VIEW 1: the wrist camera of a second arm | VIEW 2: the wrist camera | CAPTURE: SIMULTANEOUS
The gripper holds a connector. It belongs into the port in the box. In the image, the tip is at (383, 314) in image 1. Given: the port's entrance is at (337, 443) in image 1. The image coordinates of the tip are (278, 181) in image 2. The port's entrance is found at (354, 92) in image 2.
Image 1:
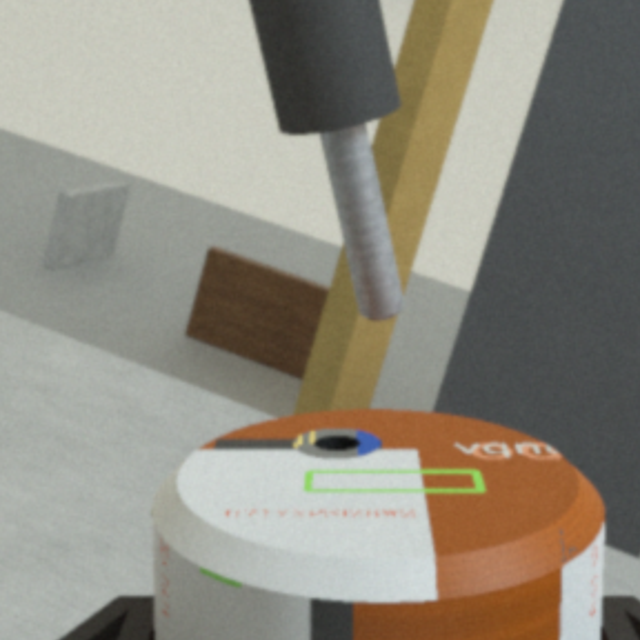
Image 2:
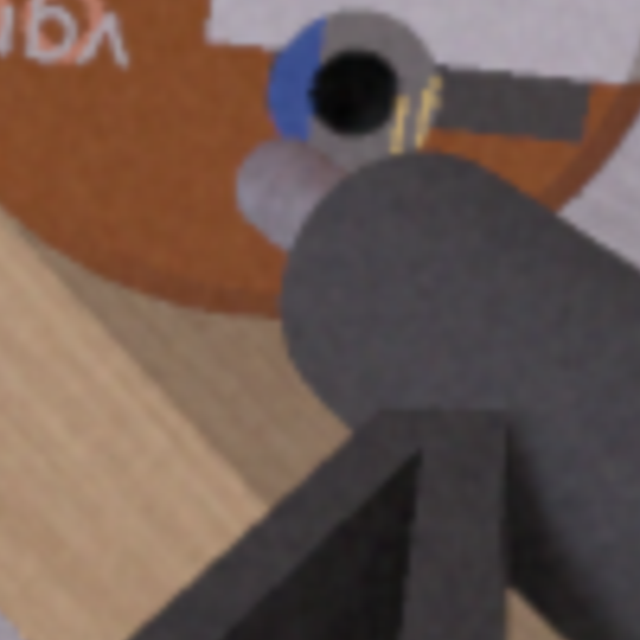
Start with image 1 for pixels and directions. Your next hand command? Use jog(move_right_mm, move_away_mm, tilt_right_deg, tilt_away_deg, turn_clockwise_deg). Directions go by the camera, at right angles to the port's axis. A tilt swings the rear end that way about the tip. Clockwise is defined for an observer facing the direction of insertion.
jog(-4.1, -0.6, 12, 8, 0)
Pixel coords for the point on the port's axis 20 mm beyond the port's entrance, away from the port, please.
(336, 221)
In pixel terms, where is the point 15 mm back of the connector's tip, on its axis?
(347, 151)
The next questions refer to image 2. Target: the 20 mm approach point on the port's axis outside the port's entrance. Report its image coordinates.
(393, 249)
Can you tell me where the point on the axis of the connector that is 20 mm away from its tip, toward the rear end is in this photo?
(431, 304)
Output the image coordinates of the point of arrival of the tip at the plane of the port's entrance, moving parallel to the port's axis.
(264, 94)
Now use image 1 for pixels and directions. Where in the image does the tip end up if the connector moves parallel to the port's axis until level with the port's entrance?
(382, 441)
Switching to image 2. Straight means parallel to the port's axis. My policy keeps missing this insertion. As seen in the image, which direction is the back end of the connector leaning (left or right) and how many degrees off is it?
Right, 14 degrees
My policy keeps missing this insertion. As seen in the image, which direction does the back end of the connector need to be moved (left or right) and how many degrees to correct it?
Left, 14 degrees
